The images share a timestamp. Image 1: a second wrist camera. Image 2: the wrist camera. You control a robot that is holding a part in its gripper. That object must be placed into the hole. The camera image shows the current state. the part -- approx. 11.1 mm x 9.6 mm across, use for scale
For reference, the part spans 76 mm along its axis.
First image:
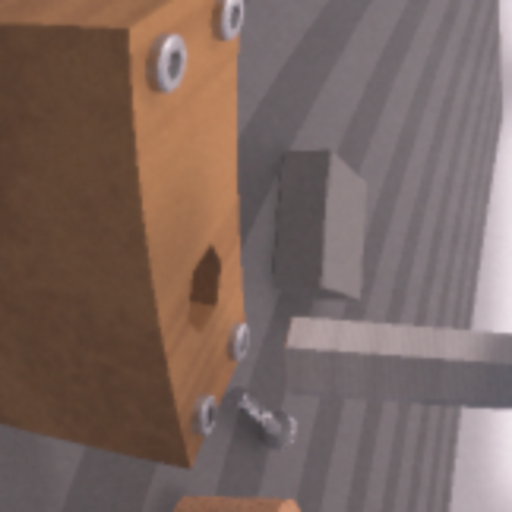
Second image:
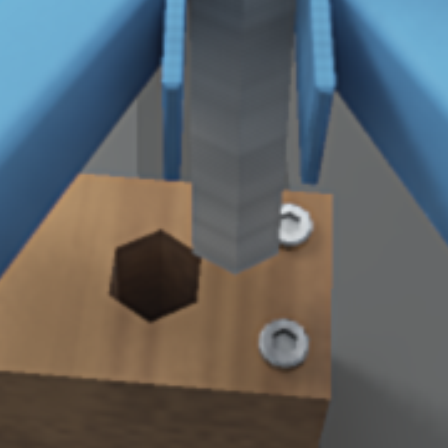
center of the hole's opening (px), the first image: [205, 289]
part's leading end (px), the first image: [289, 356]
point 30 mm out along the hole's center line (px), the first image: [429, 329]
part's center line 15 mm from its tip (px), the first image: [398, 364]
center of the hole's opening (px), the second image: [155, 274]
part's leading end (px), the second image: [235, 234]
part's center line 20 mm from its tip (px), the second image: [238, 117]
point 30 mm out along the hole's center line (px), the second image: [153, 136]
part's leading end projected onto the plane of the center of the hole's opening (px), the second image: [231, 281]
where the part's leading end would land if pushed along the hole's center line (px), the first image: [211, 342]
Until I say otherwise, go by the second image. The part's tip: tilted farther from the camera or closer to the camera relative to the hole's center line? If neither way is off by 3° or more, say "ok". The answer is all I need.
closer
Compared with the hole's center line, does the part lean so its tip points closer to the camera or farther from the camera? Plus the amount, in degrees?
6° closer
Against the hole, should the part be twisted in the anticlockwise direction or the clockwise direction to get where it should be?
clockwise
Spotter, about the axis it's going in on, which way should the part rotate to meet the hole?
Clockwise
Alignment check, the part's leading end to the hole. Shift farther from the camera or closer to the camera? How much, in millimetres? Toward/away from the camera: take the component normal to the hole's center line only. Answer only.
1 mm farther
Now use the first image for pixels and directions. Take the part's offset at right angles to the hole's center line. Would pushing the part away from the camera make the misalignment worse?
Yes
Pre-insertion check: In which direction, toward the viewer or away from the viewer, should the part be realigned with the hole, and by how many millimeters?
Toward the viewer, 6 mm
